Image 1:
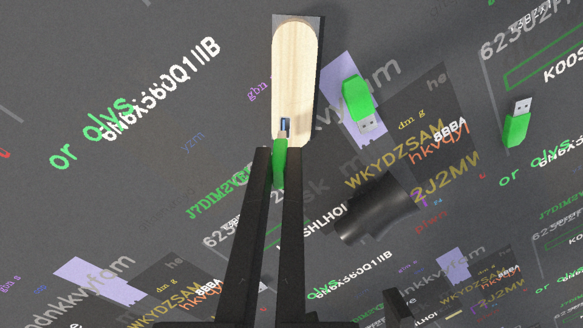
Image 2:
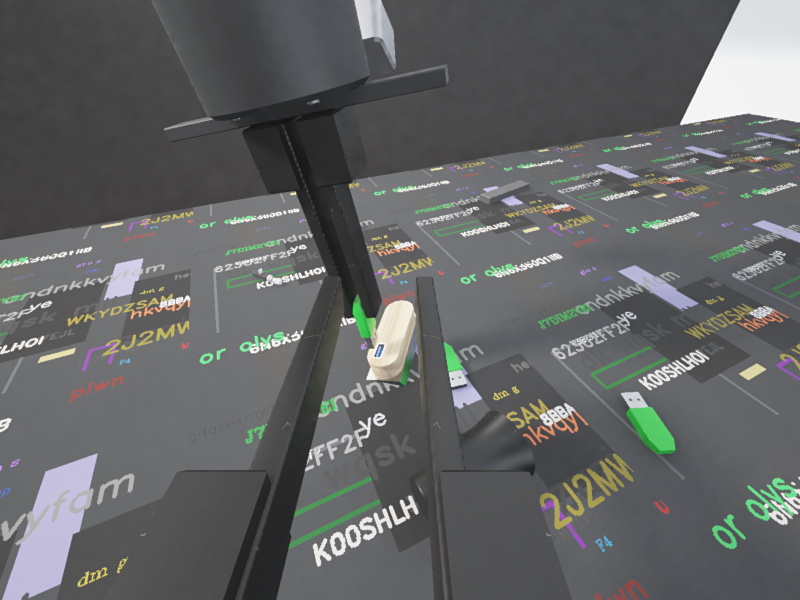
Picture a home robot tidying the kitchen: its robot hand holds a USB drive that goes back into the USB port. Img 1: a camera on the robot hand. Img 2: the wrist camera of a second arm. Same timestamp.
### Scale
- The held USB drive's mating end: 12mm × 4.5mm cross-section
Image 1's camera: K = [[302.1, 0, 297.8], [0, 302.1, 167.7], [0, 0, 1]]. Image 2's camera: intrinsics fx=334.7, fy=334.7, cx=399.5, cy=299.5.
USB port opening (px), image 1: [285, 127]
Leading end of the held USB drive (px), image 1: [282, 140]
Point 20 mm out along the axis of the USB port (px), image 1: [283, 144]
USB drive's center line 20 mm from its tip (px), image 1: [280, 158]
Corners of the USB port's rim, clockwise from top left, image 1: [280, 117], [289, 117], [289, 137], [280, 137]
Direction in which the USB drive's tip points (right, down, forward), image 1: [0.00, -0.54, 0.84]
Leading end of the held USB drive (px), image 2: [373, 342]
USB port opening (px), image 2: [379, 350]
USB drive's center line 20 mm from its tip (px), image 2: [366, 321]
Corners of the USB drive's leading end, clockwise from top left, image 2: [372, 336], [378, 336], [374, 349], [368, 349]
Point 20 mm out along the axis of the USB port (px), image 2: [372, 330]
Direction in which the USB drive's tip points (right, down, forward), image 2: [0.19, 0.78, 0.60]
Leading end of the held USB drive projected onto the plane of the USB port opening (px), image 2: [377, 353]
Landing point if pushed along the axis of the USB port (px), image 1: [283, 131]
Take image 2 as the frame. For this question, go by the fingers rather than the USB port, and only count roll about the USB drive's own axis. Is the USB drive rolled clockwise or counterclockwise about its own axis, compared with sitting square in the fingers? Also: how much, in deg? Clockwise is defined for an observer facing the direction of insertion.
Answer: 0.0 degrees
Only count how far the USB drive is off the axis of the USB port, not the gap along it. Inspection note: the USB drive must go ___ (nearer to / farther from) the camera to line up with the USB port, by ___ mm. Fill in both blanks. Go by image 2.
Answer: Farther from, 1.7 mm
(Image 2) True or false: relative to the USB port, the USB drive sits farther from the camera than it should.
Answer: False
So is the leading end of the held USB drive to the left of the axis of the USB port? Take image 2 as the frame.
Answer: Yes
